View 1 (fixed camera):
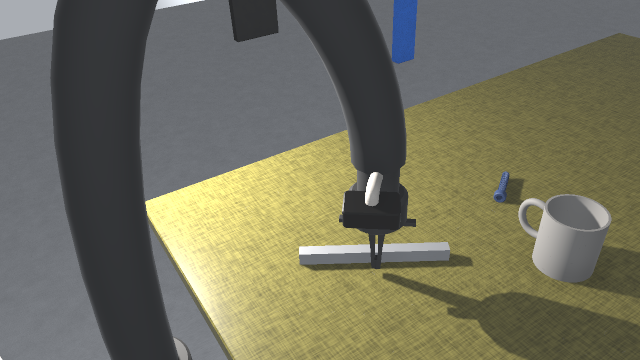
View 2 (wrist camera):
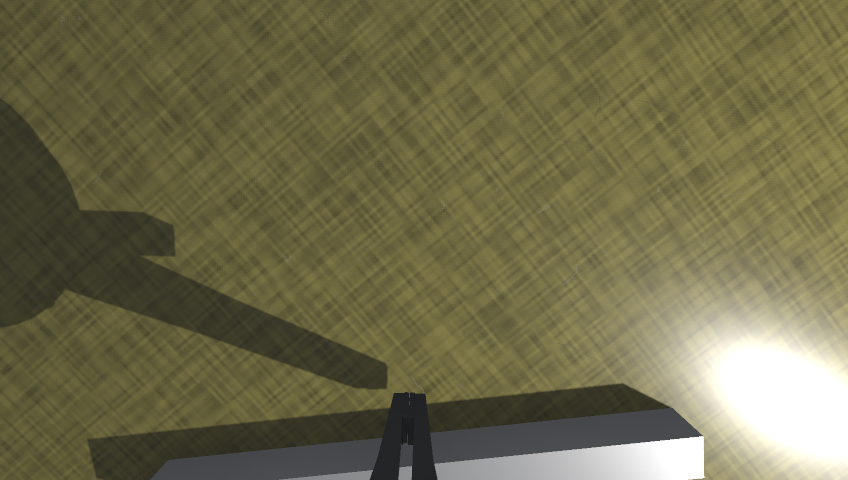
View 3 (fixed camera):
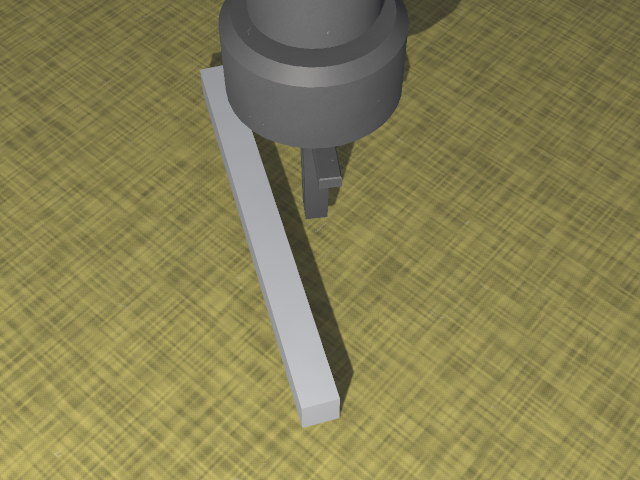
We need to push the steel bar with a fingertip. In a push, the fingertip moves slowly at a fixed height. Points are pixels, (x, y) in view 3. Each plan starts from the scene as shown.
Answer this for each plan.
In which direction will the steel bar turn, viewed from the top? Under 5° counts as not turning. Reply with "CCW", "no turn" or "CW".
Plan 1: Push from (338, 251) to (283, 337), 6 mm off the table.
CW
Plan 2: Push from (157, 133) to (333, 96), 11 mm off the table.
CW
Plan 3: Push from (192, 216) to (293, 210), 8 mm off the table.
CW
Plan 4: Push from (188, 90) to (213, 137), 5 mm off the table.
no turn
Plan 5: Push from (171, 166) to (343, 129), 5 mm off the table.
CW
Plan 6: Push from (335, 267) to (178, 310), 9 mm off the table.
CW
